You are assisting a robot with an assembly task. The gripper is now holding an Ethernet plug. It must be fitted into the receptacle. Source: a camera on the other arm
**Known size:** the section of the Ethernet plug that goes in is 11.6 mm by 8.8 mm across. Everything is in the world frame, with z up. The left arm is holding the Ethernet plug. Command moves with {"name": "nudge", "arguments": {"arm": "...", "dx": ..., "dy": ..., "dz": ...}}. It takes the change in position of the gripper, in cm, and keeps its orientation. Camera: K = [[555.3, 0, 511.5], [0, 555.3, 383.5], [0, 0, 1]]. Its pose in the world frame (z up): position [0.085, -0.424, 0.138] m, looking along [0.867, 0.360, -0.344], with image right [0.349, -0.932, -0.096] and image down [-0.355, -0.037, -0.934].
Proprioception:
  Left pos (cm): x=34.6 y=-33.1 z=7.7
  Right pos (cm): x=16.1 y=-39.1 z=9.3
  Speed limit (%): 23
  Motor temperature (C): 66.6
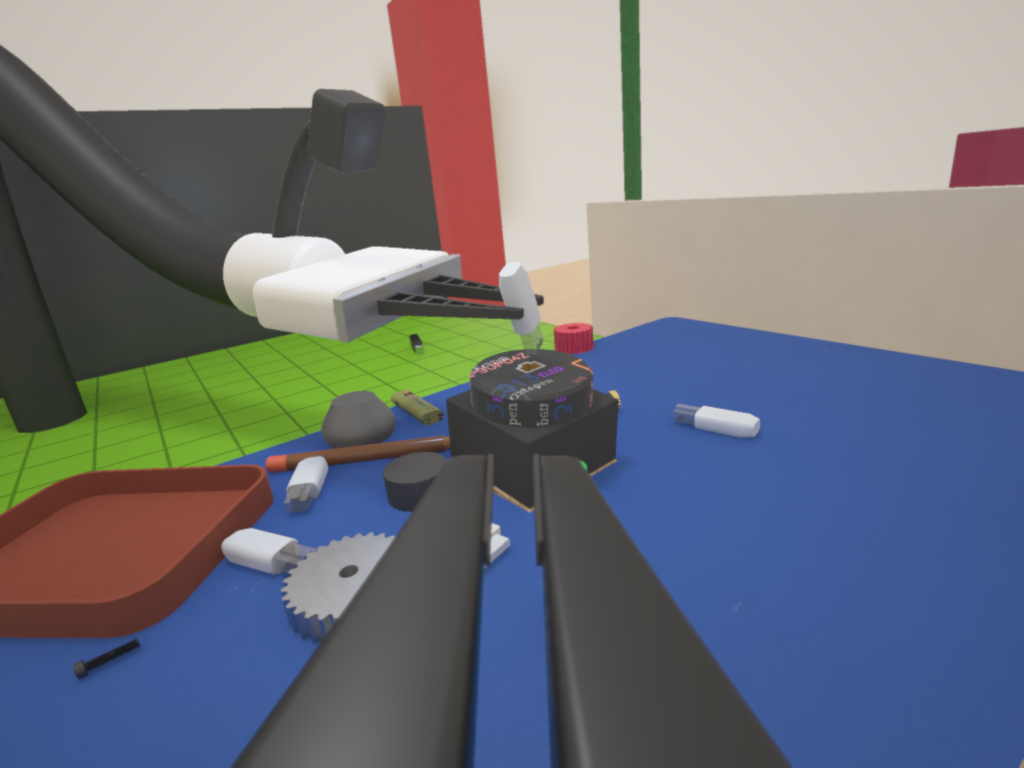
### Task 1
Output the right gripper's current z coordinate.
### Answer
9.3 cm

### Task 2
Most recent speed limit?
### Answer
23%

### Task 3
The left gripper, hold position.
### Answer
{"name": "nudge", "arguments": {"arm": "left", "dx": 0.0, "dy": 0.0, "dz": 0.0}}
